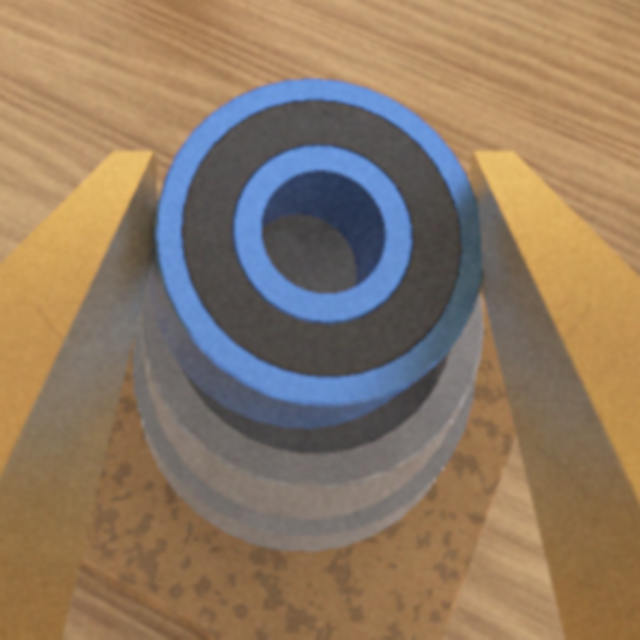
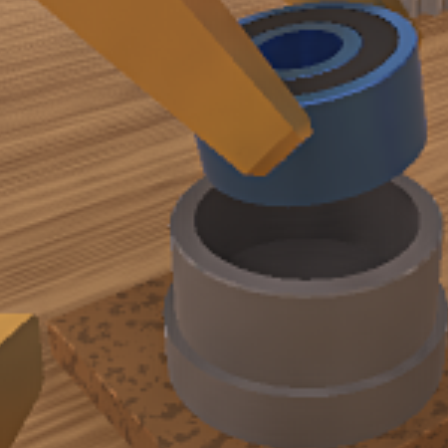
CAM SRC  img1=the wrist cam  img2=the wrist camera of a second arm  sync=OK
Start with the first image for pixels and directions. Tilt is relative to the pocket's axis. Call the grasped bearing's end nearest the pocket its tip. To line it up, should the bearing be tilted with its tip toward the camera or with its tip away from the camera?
Tilt it 6° with its tip toward the camera.
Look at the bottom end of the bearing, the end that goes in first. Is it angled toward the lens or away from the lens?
away
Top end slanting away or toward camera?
toward
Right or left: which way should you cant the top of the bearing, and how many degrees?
Left, 7 degrees
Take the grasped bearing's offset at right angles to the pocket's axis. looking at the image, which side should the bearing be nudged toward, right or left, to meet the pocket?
right
